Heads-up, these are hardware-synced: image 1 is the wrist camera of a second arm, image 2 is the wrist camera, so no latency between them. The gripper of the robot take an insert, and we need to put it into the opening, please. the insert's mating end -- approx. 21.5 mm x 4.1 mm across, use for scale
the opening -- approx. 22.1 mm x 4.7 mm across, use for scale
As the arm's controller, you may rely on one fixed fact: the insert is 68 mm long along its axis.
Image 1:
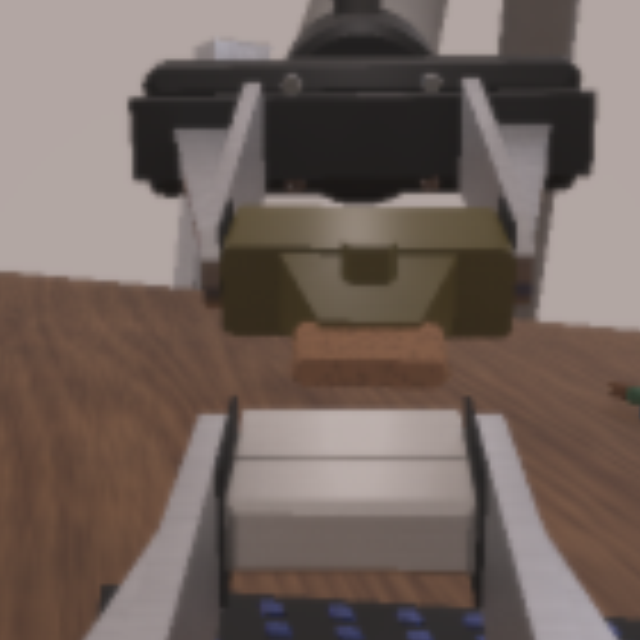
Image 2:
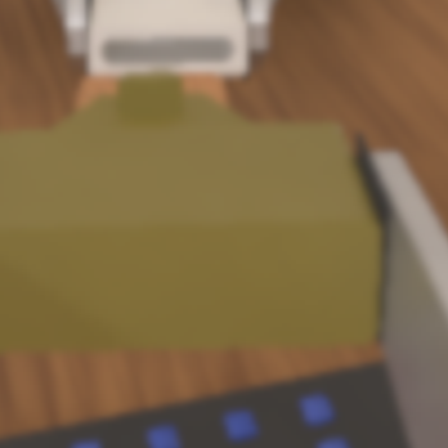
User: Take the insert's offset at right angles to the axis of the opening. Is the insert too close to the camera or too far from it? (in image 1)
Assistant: Too close
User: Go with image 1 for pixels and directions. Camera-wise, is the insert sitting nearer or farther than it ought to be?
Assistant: nearer
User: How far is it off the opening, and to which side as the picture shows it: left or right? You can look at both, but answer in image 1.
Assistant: 2.6 mm to the right
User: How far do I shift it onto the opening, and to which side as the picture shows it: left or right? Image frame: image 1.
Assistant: 2.6 mm to the left
